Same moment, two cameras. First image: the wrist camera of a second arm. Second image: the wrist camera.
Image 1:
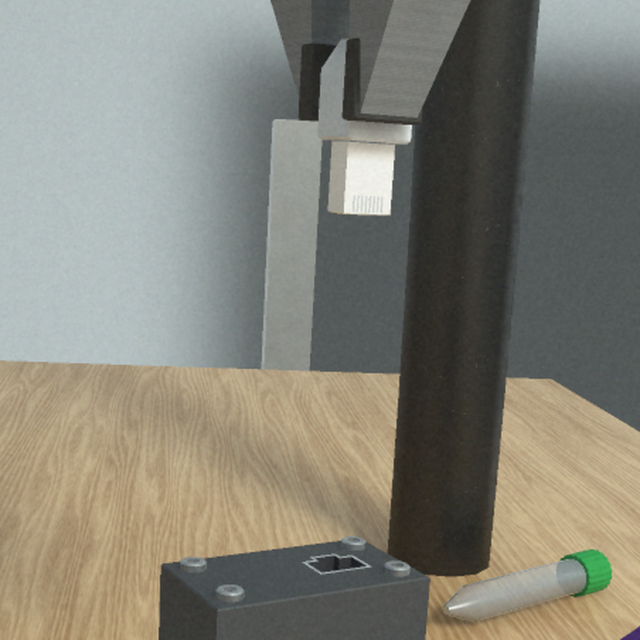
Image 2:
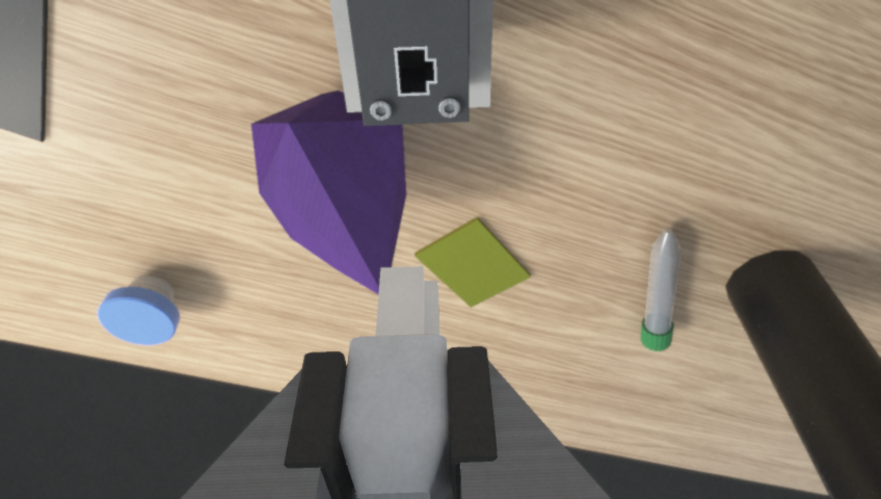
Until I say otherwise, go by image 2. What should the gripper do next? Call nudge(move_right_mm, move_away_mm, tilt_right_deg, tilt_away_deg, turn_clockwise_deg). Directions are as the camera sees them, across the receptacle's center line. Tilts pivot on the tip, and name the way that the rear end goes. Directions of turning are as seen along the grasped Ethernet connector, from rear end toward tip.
nudge(0.0, 0.0, 0, 0, 0)
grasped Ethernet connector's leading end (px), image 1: [358, 214]
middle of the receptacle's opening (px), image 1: [336, 564]
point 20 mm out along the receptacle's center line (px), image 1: [342, 480]
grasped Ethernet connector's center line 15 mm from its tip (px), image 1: [363, 141]
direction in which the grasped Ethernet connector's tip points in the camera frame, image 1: [-0.06, 0.97, 0.22]
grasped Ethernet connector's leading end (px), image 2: [404, 291]
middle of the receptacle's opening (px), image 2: [412, 71]
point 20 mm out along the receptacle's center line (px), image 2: [410, 109]
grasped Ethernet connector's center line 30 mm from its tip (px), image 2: [398, 468]
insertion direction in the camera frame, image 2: [-0.02, -0.68, 0.73]
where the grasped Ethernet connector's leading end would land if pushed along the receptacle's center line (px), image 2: [412, 71]
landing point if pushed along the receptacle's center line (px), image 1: [336, 564]

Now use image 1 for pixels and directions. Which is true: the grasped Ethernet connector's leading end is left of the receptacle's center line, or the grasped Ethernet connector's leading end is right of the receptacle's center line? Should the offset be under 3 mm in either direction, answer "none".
none
